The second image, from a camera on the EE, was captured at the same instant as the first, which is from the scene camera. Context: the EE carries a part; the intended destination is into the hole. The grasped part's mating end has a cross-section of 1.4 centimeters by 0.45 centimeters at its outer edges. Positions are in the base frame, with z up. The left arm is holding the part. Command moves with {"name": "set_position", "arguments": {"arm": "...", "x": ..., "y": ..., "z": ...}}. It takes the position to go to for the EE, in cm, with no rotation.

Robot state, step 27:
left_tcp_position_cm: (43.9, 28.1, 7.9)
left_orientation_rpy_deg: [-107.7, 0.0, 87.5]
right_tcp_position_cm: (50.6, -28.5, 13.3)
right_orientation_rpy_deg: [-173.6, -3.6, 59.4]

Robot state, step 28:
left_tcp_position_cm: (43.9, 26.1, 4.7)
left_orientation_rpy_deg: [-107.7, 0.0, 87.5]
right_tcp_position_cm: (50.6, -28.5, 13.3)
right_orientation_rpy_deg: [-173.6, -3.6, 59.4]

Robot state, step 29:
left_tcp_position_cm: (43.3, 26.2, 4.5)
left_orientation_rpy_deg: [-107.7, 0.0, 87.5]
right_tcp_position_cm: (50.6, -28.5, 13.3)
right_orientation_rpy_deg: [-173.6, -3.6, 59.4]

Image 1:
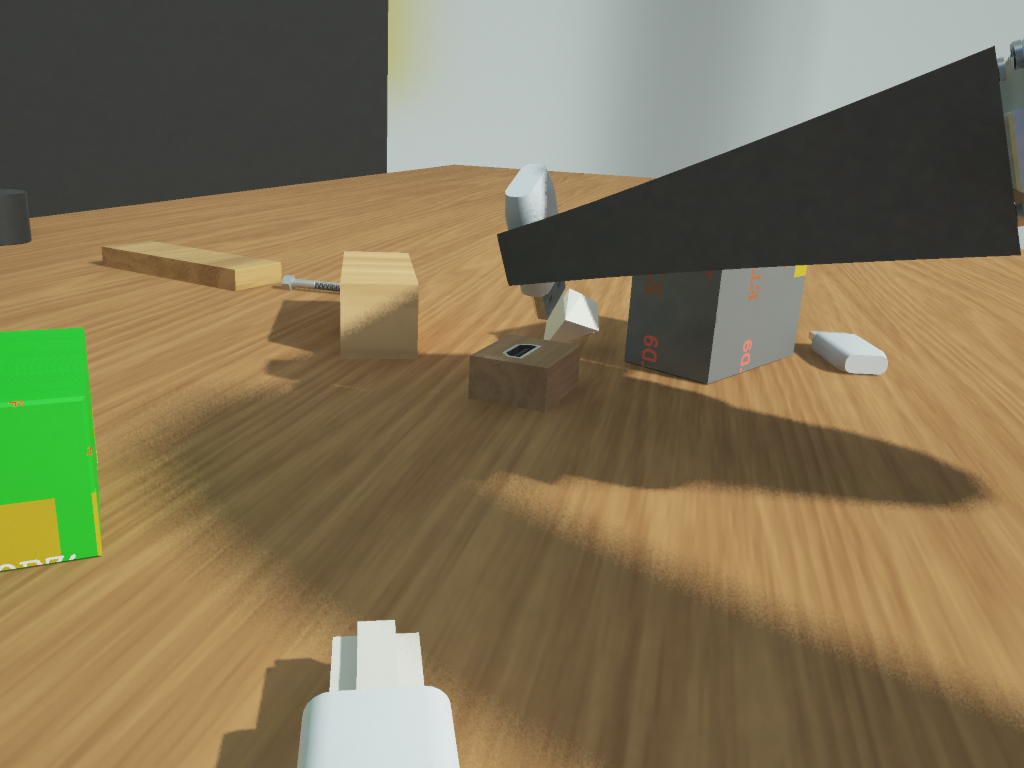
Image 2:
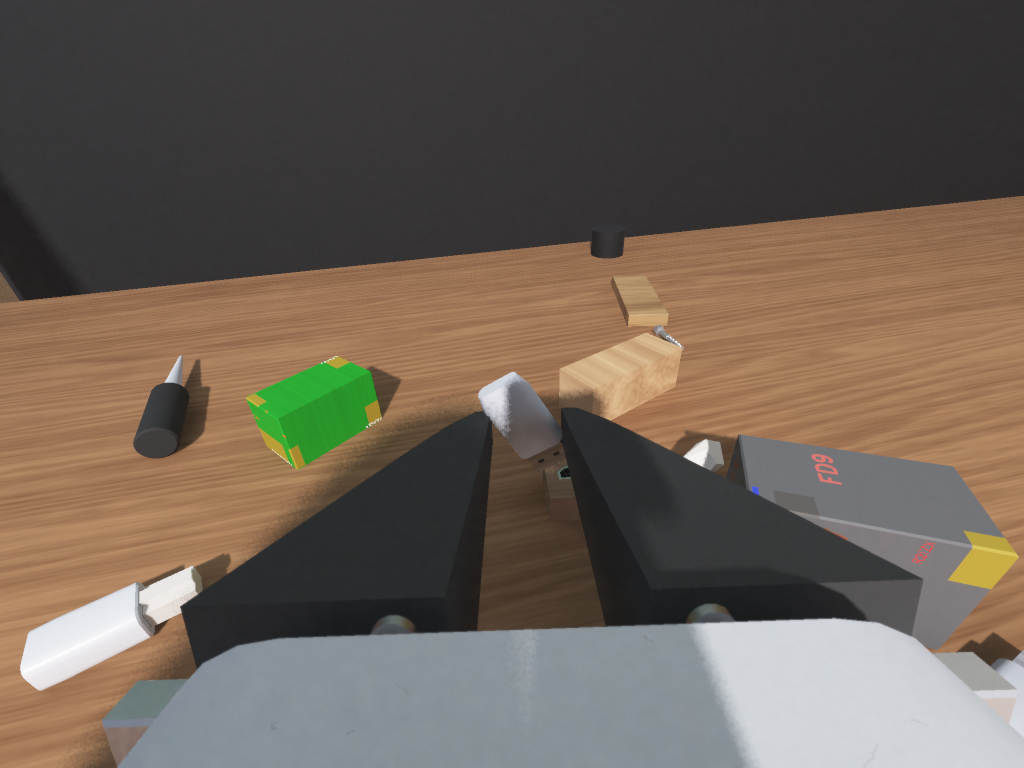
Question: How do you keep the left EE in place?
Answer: {"name": "set_position", "arguments": {"arm": "left", "x": 43.3, "y": 26.2, "z": 4.5}}
